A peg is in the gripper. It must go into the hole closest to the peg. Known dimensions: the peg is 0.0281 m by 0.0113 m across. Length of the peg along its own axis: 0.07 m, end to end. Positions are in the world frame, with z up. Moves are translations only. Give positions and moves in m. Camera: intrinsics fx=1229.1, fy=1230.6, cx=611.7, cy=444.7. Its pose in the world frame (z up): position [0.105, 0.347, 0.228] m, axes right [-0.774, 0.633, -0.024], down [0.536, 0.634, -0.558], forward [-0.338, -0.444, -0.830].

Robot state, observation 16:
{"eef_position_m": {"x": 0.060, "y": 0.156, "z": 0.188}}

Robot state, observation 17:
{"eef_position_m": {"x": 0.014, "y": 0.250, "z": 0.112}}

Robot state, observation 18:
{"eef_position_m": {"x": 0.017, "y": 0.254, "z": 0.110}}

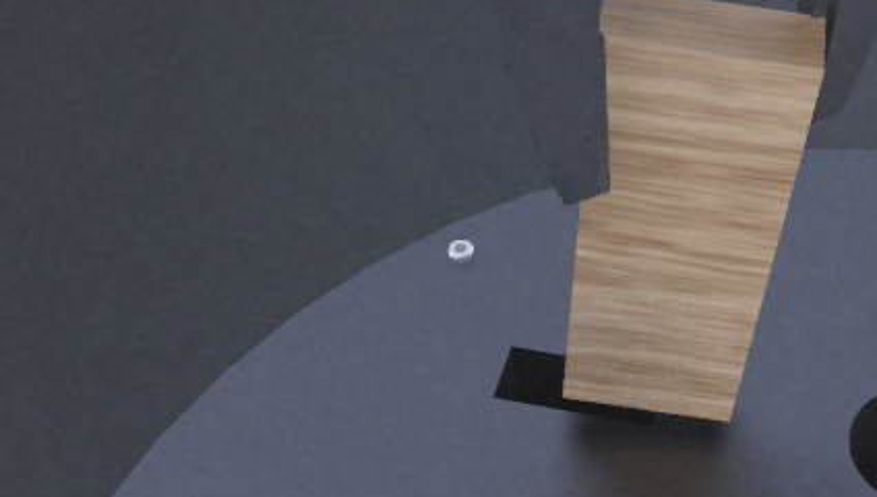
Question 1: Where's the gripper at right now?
{"x": 0.017, "y": 0.254, "z": 0.110}

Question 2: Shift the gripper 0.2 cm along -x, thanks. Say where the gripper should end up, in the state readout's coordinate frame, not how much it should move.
{"x": 0.015, "y": 0.254, "z": 0.110}

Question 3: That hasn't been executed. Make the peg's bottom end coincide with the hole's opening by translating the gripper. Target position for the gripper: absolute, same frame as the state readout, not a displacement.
{"x": 0.024, "y": 0.243, "z": 0.105}
